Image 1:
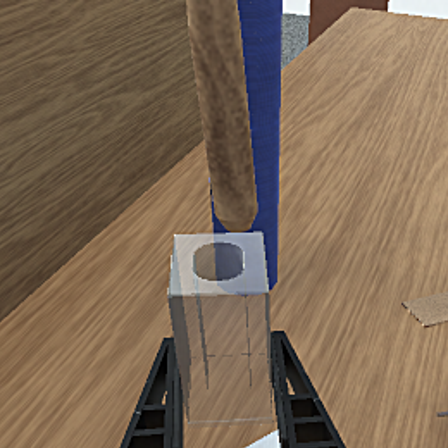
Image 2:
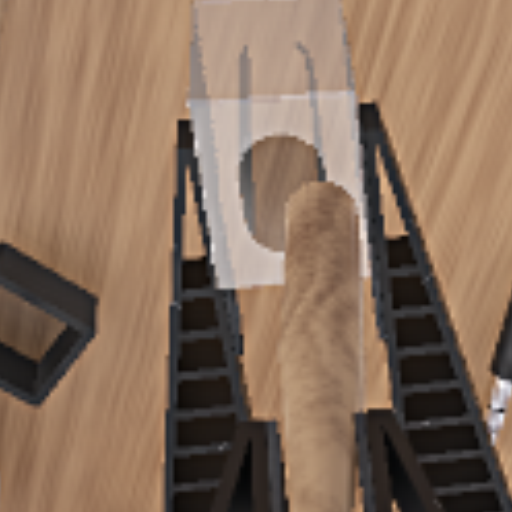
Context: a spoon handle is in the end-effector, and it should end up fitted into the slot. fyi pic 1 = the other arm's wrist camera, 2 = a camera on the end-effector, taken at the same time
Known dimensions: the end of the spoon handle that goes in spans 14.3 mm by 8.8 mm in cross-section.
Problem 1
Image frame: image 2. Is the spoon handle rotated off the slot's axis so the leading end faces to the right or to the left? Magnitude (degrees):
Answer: right, 3°
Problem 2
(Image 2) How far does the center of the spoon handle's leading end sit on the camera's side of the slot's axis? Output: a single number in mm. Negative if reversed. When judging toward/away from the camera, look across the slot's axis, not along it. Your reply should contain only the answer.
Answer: 0.5
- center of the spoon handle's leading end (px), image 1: (238, 223)
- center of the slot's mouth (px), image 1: (218, 260)
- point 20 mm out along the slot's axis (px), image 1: (210, 171)
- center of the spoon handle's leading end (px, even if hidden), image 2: (324, 219)
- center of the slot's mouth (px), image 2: (284, 195)
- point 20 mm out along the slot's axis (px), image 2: (289, 268)
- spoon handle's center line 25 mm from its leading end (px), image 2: (323, 320)
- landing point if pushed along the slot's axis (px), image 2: (321, 189)
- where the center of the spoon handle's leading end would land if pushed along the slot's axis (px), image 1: (240, 259)
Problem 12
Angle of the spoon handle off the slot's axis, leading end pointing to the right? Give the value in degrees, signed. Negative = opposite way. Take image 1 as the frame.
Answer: 3
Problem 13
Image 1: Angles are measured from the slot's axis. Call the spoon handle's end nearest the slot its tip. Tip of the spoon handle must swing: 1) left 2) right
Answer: 1
